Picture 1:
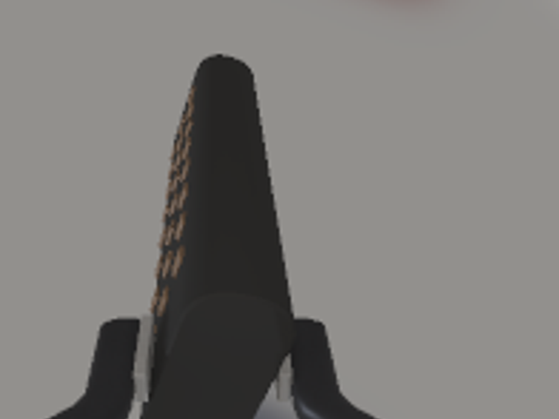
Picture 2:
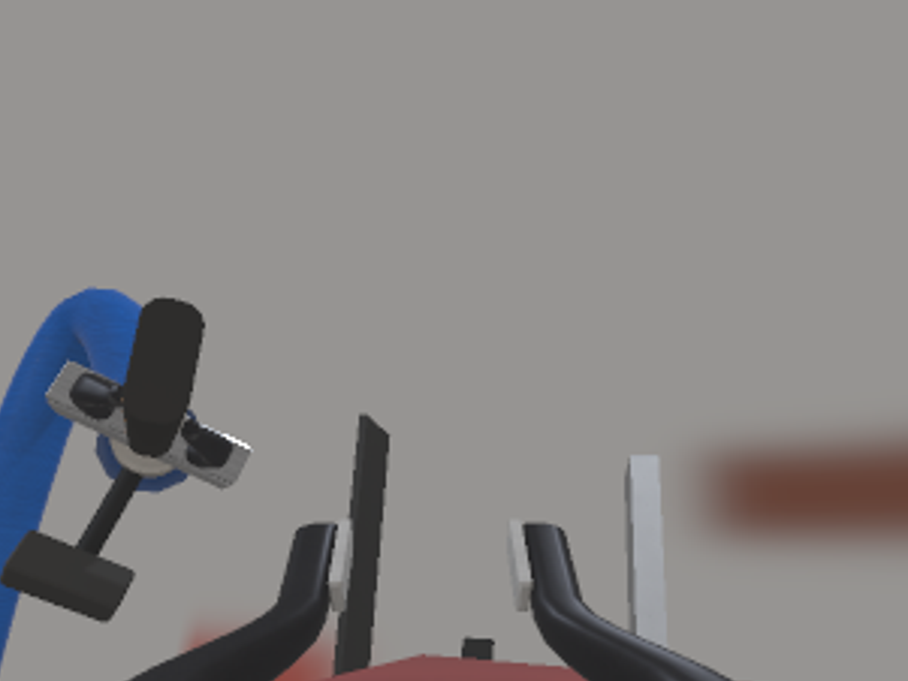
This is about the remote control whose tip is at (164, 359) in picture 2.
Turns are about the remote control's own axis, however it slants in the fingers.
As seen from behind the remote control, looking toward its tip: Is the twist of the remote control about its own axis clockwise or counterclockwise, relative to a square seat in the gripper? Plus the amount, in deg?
clockwise, 18°
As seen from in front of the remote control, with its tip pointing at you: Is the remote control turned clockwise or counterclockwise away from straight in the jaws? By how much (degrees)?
counterclockwise, 18°
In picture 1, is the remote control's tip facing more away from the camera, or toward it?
away
